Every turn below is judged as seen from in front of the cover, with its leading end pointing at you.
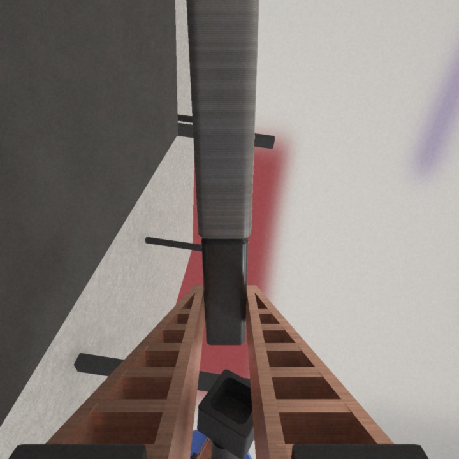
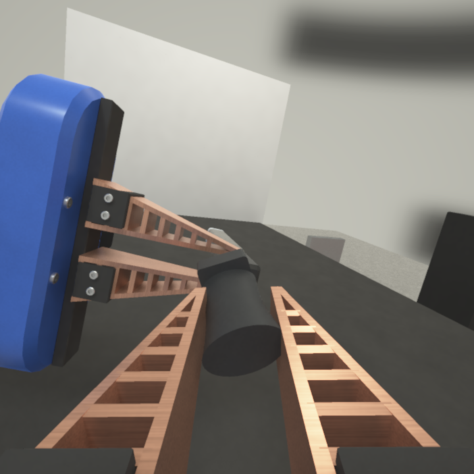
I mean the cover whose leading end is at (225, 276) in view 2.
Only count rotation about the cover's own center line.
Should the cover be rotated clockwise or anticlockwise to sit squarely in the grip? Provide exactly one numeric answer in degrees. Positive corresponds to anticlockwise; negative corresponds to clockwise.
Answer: 14
